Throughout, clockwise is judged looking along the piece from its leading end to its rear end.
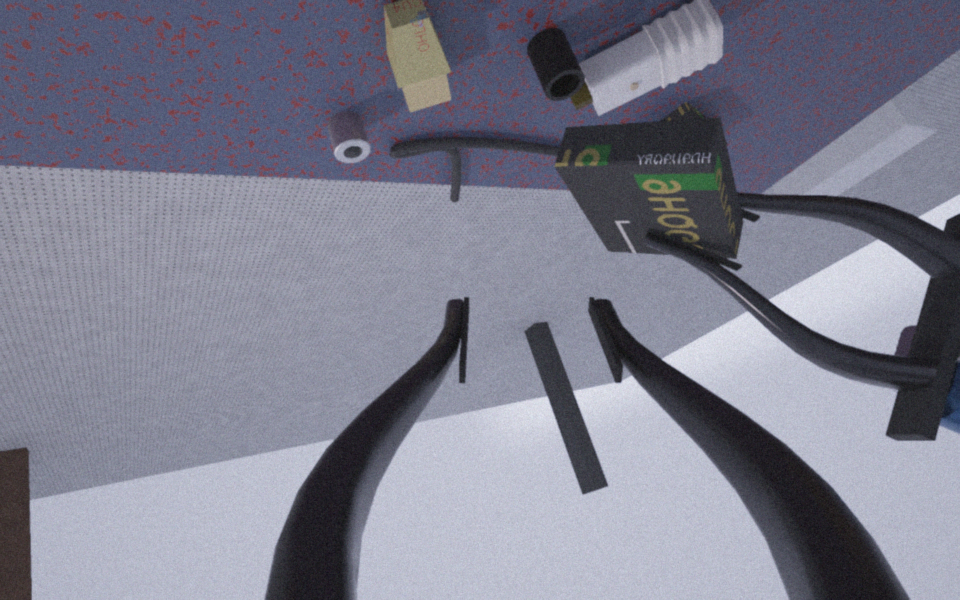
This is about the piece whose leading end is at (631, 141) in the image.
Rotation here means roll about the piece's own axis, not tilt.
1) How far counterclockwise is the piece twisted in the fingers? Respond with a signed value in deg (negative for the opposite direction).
8.5

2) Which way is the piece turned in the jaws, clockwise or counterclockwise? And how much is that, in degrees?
Counterclockwise, 8.5°
